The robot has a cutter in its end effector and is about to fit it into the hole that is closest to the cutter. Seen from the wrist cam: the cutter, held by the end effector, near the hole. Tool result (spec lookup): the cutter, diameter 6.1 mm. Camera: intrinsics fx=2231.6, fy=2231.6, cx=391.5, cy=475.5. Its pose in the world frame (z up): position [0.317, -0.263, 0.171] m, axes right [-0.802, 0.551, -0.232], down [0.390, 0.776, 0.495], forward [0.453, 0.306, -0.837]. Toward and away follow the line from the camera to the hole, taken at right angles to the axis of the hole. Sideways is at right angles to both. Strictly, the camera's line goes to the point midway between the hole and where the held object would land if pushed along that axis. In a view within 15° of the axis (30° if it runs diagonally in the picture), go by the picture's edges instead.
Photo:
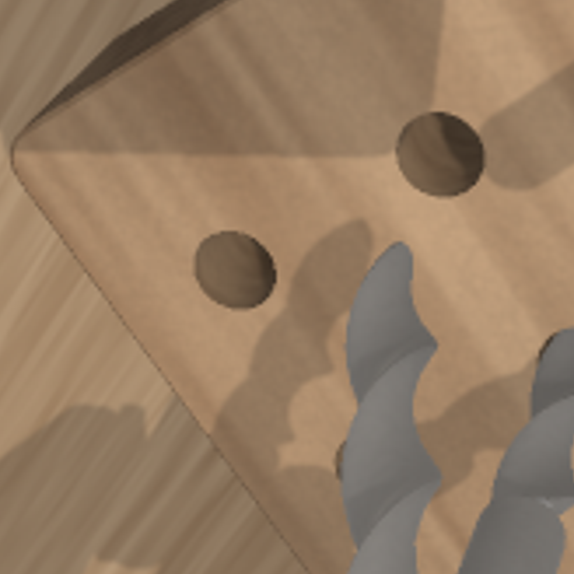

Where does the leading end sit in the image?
[391, 279]
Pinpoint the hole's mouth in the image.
[440, 155]
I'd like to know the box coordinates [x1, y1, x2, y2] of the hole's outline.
[396, 112, 485, 197]
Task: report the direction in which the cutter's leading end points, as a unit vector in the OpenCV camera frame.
[0.00, -0.56, 0.83]
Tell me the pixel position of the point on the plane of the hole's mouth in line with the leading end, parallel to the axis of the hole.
[437, 197]
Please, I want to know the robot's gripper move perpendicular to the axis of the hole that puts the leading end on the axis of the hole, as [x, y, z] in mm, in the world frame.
[-2.1, -2.7, 0.0]
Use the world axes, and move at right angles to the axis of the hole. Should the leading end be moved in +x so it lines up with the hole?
no
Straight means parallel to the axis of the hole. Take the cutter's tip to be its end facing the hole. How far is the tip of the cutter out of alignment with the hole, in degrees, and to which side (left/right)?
14 degrees, left
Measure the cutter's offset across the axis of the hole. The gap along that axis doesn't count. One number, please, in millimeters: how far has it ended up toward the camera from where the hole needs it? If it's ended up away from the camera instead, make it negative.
-3 mm
